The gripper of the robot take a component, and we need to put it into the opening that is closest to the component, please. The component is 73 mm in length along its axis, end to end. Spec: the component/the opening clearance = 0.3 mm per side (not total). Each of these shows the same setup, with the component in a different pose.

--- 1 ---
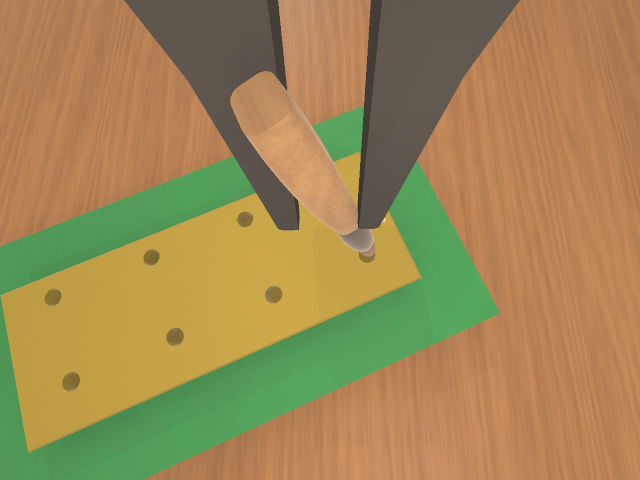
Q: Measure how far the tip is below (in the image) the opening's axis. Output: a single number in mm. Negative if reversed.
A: 0.0

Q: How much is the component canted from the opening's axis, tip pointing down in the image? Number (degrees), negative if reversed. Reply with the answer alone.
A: 2

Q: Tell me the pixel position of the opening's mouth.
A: (367, 254)

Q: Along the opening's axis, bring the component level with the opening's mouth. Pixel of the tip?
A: (363, 254)

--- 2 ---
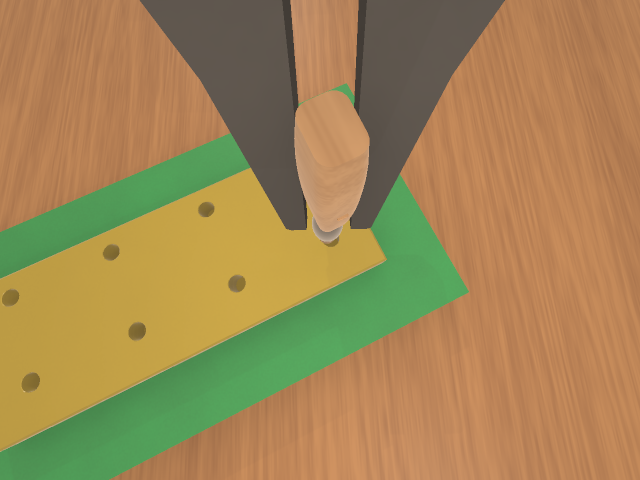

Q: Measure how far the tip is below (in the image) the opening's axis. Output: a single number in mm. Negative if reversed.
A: 0.7

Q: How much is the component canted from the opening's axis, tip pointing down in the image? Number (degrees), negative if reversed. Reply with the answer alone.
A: -5

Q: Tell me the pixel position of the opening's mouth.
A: (330, 238)

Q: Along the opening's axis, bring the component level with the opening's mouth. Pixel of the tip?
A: (327, 240)

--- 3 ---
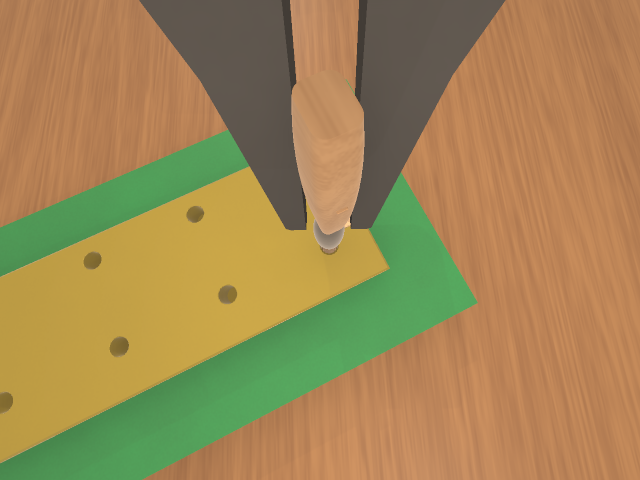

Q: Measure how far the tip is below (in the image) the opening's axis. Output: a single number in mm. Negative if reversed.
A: 0.0

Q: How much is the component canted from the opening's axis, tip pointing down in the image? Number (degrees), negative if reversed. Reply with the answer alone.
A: 0

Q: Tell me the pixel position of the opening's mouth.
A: (329, 245)

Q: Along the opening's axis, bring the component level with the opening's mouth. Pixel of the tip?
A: (329, 245)

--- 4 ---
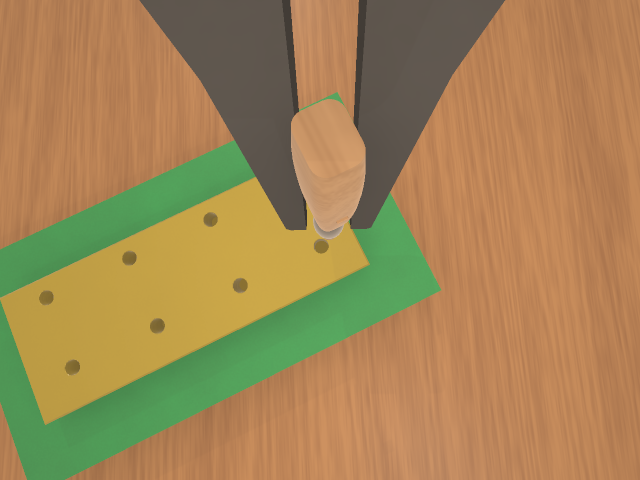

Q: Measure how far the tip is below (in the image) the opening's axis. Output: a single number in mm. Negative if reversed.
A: -3.1

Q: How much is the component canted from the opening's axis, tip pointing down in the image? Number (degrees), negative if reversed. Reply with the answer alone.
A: 0

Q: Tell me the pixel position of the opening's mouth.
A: (321, 246)

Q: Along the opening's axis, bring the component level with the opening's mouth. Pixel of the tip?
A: (328, 238)

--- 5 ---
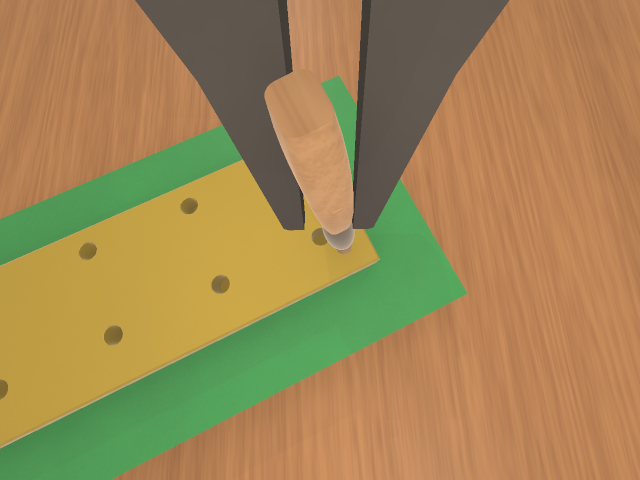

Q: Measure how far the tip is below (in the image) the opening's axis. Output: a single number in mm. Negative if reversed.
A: 3.8

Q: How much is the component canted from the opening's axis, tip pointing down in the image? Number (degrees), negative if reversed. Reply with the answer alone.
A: 0

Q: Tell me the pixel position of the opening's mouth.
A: (320, 236)

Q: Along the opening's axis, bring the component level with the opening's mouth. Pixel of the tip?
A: (343, 247)

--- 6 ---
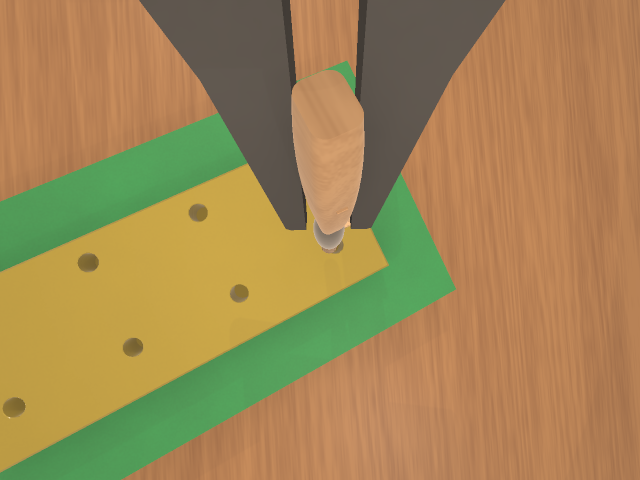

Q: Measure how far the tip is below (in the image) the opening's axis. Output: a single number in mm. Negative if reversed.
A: 0.1

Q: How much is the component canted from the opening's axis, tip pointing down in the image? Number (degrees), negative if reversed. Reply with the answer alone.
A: 11

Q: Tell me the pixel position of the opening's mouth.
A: (335, 245)

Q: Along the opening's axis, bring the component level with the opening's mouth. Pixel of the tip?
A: (326, 245)
